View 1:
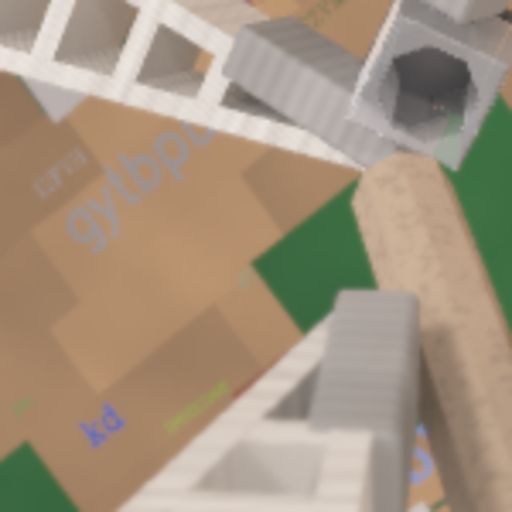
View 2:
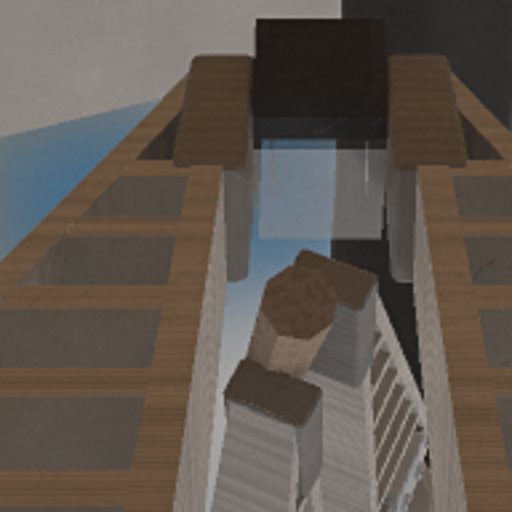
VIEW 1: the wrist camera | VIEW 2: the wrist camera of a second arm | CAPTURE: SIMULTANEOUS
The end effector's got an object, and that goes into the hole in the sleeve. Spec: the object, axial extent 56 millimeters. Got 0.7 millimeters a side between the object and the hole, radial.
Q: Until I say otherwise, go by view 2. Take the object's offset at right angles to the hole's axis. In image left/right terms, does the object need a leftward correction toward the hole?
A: No
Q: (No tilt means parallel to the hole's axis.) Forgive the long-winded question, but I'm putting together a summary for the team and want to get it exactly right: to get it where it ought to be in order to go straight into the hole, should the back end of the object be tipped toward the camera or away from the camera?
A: Toward
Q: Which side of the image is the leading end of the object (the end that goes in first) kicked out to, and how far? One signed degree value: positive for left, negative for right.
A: -5°
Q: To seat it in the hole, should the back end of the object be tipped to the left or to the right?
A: right
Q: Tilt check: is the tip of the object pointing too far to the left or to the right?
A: right
